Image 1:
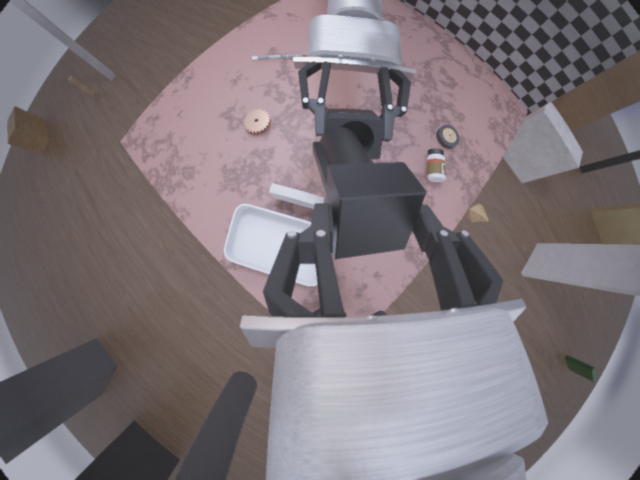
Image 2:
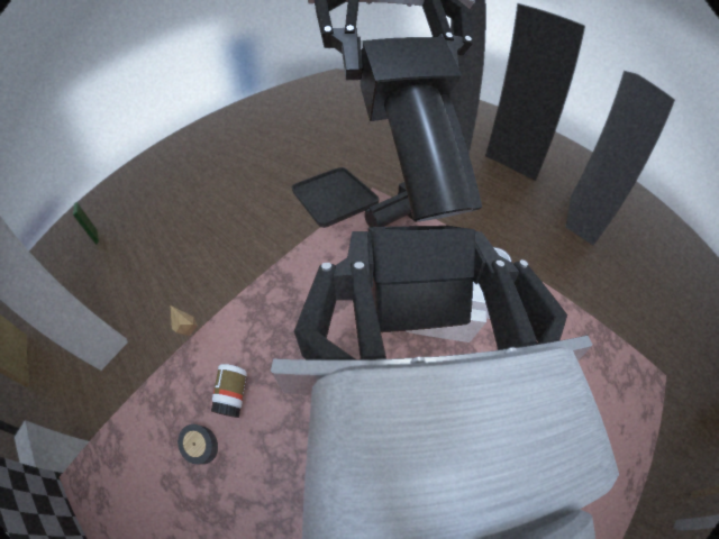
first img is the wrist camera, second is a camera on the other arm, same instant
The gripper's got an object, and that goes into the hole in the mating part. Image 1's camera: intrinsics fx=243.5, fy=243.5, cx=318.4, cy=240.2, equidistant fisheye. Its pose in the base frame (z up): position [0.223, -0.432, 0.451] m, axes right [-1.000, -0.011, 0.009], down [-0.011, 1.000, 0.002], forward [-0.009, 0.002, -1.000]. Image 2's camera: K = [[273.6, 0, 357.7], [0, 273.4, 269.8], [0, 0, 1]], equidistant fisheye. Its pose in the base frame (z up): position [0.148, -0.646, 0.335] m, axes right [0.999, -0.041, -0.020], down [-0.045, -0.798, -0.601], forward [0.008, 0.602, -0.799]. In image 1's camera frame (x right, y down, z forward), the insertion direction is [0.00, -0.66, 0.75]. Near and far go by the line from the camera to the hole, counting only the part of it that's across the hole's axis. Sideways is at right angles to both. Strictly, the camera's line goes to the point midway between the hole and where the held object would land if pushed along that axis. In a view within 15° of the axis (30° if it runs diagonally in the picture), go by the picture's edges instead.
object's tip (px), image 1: (337, 144)
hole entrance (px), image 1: (355, 139)
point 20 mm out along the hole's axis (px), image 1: (358, 145)
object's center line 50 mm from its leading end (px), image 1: (351, 171)
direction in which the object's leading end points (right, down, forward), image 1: [-0.16, -0.75, 0.65]
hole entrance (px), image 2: (417, 227)
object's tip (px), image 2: (443, 216)
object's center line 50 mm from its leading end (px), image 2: (424, 140)
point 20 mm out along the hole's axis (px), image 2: (416, 193)
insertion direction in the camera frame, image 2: [0.04, 0.98, 0.21]
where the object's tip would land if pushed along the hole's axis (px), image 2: (443, 226)
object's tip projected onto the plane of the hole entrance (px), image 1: (337, 142)

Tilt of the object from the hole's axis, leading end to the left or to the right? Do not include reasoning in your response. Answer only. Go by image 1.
left

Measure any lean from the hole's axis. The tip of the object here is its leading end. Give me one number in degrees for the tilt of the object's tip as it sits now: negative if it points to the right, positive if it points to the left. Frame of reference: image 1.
+6°

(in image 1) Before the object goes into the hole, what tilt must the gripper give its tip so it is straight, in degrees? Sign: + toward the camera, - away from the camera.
-11°

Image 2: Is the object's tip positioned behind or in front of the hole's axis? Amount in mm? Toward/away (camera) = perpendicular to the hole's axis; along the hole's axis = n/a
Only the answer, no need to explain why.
behind, 9.0 mm

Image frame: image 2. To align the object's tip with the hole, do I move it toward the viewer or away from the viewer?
toward
